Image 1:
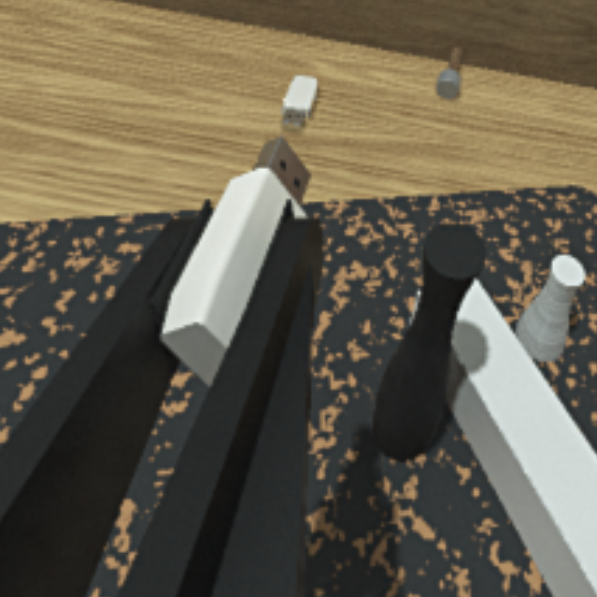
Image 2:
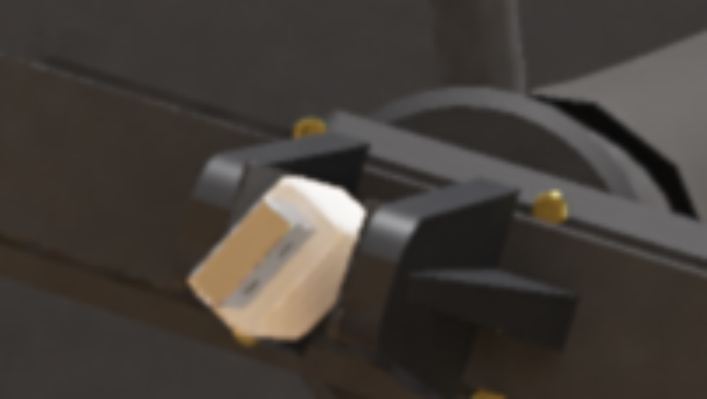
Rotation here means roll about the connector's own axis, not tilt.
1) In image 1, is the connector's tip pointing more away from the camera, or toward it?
Away

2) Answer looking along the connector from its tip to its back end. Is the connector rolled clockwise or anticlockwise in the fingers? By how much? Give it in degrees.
Clockwise, 25.7°

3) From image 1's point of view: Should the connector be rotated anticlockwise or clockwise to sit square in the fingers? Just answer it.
Clockwise

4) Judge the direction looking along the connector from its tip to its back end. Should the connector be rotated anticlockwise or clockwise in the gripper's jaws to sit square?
Anticlockwise
